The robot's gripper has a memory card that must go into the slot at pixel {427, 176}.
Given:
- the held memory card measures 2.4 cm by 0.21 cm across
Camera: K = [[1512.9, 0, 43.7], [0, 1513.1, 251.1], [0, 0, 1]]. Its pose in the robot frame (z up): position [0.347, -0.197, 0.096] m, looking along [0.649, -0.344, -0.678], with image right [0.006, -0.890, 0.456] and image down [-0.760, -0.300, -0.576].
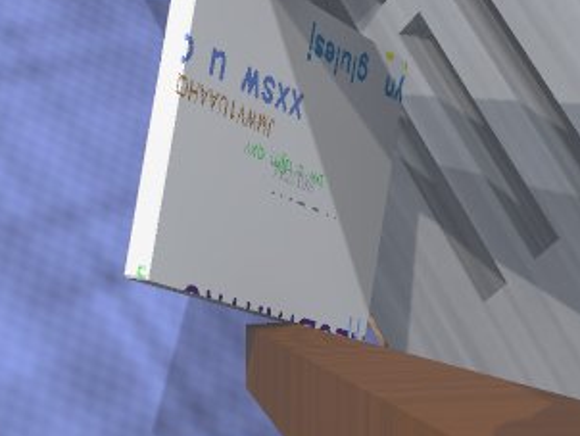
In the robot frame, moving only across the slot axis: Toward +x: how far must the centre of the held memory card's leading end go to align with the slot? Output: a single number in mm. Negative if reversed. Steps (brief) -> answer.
Move toward the bottom of the picture ≈ -2.1 mm, along [-0.73, -0.31, -0.60]
Move further from the camera ≈ 2.1 mm, along [0.56, 0.24, -0.80]
x: -2.1 × -0.73 + 2.1 × 0.56 = 2.7 mm
So: 2.7

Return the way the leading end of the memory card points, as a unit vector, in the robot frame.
[0.36, -0.87, -0.34]

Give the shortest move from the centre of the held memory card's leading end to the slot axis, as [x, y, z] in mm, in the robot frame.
[2.7, 1.1, -0.4]

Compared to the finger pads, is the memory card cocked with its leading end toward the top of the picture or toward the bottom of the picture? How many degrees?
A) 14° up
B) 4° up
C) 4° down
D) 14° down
D

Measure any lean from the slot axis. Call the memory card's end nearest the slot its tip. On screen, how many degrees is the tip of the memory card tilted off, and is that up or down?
12°, down

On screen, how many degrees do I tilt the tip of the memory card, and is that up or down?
12°, up

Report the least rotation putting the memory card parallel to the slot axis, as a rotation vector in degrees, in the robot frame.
[-18, -8, 0]

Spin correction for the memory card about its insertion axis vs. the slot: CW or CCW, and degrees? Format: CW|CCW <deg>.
CCW 38

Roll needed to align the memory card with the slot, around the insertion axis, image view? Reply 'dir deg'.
ccw 38

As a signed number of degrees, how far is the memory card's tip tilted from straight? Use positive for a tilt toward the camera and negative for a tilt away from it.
-16°

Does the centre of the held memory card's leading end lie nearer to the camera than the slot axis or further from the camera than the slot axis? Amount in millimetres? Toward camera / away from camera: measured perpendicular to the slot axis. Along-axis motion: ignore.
Nearer, 2.1 mm

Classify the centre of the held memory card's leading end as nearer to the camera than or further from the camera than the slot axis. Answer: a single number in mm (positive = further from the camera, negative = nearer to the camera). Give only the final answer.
-2.1
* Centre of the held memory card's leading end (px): (375, 201)
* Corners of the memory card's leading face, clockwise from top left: (386, 63), (408, 63), (365, 342), (342, 339)
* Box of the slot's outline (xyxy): [355, 59, 507, 302]
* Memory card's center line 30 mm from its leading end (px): (179, 113)
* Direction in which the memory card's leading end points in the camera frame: [0.62, 0.18, 0.76]
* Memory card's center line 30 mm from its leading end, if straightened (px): (91, 202)
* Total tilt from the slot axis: 20°
